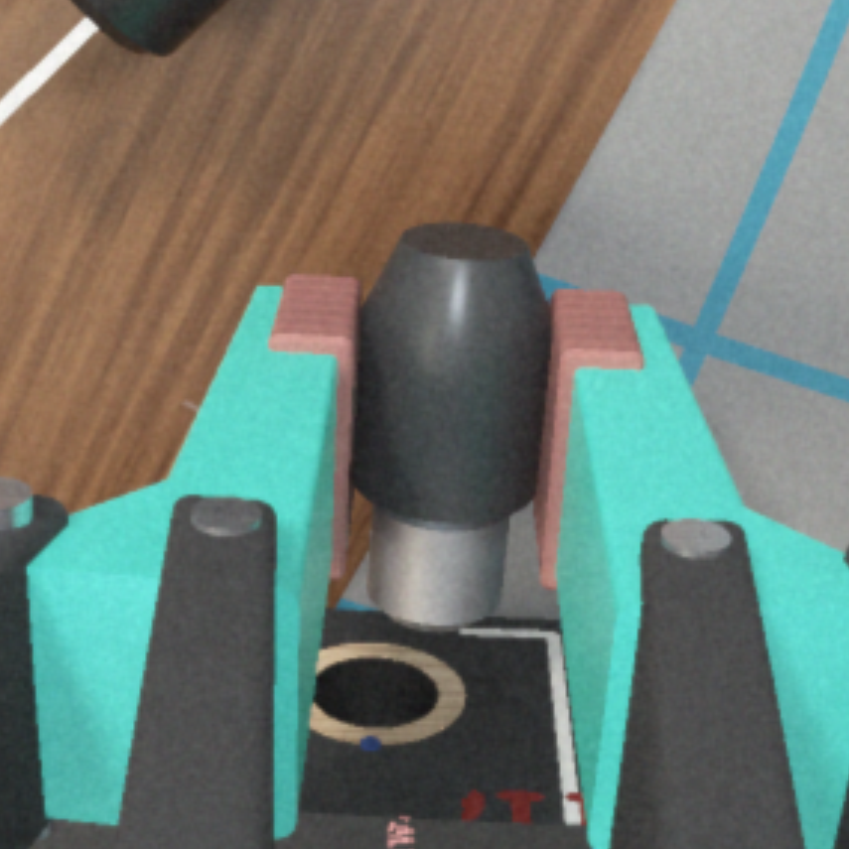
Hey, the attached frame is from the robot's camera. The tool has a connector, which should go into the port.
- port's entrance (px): (374, 691)
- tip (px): (432, 608)
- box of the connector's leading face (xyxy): [385, 585, 479, 632]
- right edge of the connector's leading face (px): (479, 611)
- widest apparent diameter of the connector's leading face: 94 px
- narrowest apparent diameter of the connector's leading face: 46 px
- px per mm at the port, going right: 9.7
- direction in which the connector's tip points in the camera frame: [-0.08, 0.97, 0.22]
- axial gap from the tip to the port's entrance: 12.8 mm
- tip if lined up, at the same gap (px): (379, 587)
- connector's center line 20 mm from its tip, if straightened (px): (443, 424)
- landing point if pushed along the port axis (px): (425, 713)

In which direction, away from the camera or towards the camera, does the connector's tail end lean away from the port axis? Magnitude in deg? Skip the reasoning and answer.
1° away

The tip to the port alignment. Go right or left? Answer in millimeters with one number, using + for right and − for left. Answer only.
-5.4

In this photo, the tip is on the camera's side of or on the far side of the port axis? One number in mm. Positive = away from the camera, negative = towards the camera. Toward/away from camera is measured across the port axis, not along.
-3.5

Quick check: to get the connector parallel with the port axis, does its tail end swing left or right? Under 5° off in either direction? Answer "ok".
ok
